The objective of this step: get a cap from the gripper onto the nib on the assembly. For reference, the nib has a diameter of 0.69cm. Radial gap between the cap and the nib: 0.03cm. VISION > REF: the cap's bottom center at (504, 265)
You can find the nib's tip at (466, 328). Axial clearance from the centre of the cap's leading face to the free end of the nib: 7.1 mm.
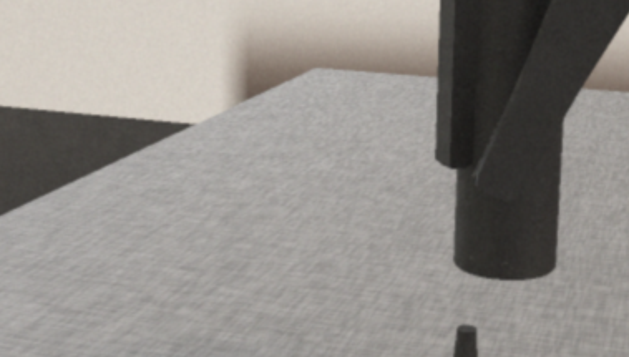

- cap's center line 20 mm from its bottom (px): (512, 68)
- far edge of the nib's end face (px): (467, 324)
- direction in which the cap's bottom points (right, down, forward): [-0.02, 0.98, 0.21]
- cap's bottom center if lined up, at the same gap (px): (470, 263)
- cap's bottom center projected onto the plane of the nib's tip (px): (500, 330)
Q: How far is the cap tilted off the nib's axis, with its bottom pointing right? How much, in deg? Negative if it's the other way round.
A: 1
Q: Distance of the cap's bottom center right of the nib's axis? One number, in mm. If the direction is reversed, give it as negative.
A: 3.4
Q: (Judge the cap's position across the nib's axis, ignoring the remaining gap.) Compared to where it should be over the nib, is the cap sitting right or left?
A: right
